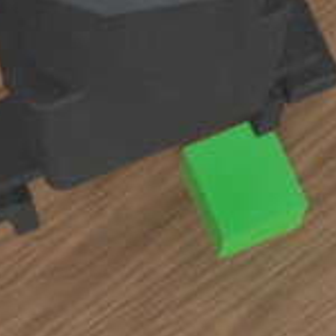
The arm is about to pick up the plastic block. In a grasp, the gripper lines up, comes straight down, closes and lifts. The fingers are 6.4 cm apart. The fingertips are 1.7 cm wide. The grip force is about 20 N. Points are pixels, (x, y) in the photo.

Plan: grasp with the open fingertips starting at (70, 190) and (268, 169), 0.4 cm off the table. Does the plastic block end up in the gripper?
No
